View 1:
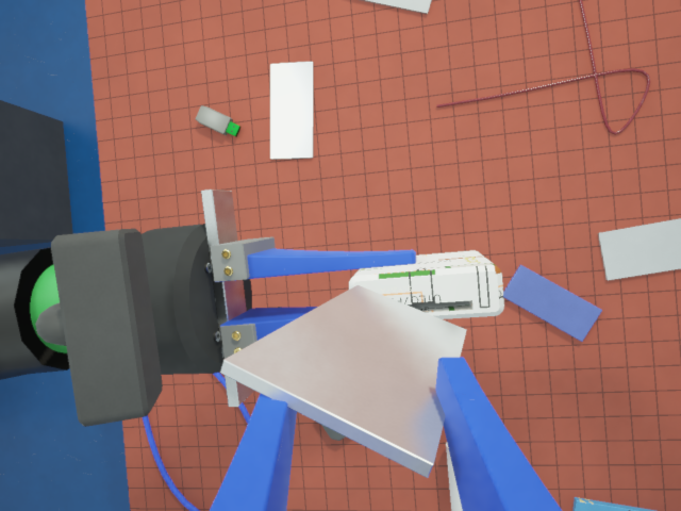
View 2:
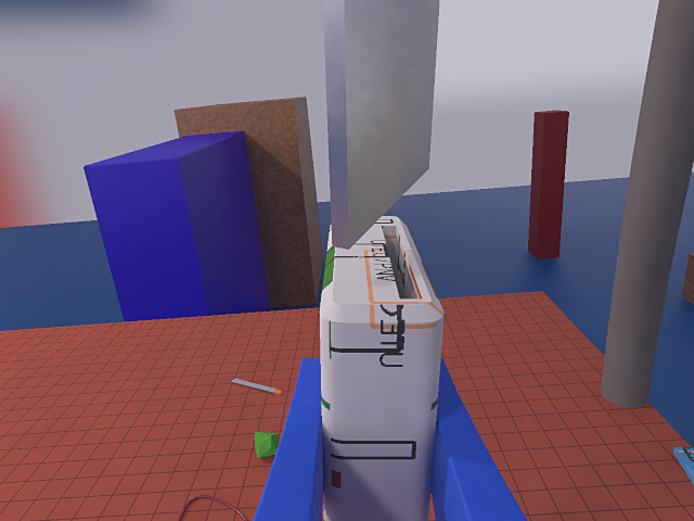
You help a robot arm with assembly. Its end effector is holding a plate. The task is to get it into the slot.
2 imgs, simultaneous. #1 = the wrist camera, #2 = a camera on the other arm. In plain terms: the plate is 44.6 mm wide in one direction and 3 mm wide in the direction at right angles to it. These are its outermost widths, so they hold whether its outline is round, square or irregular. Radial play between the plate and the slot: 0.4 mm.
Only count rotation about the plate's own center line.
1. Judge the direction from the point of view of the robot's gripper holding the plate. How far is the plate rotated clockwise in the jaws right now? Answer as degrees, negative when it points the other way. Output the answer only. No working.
19.4
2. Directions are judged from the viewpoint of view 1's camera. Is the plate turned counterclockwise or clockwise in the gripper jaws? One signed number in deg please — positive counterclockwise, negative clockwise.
-19.4
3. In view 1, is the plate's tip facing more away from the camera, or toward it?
away
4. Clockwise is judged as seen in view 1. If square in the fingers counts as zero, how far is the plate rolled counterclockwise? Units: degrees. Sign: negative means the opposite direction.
-19.4
